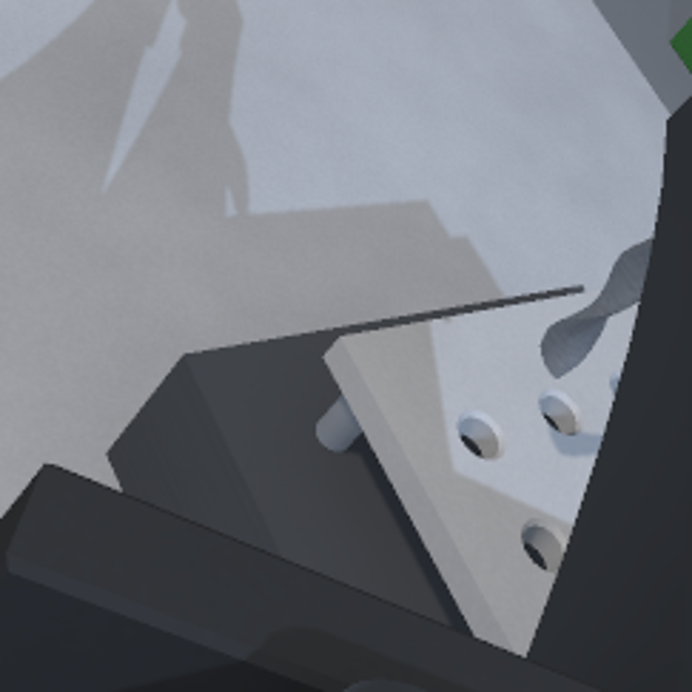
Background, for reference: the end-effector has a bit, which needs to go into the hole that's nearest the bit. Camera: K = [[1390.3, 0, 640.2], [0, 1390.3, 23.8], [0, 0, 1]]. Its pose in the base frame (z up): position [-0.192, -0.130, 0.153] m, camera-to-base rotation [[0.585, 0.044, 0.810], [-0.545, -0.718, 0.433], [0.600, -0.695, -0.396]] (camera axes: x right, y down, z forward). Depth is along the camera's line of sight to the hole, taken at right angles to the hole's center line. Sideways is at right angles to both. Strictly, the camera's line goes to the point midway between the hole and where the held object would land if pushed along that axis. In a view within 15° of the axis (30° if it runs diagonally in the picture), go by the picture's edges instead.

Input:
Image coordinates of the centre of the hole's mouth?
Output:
[481, 434]
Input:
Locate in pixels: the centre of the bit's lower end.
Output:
[550, 359]
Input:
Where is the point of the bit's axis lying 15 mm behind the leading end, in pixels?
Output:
[625, 284]
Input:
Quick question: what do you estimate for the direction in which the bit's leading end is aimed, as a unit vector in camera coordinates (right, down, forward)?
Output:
[-0.62, 0.69, 0.39]
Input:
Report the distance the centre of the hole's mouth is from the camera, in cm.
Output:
18.2 cm
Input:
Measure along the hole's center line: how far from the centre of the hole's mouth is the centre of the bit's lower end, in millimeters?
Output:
14 mm
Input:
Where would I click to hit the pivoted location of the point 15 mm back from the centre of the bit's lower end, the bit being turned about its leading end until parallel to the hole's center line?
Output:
[623, 283]
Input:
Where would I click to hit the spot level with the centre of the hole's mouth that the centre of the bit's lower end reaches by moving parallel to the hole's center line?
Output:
[486, 426]
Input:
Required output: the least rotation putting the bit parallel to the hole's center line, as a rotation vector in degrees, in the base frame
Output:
[-1, -1, 0]
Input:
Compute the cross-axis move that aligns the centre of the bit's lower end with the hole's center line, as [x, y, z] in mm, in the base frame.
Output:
[-1.4, -0.9, 0.0]
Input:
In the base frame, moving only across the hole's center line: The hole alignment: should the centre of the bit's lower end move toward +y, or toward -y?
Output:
-y
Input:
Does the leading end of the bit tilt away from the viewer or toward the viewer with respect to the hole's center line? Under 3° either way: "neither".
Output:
neither
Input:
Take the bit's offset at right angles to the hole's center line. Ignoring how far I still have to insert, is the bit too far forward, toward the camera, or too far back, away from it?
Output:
It's too far back.
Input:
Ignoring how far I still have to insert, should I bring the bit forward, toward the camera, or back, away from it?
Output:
I should bring it forward.
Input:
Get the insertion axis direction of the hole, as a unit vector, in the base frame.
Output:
[0.00, 0.00, -1.00]
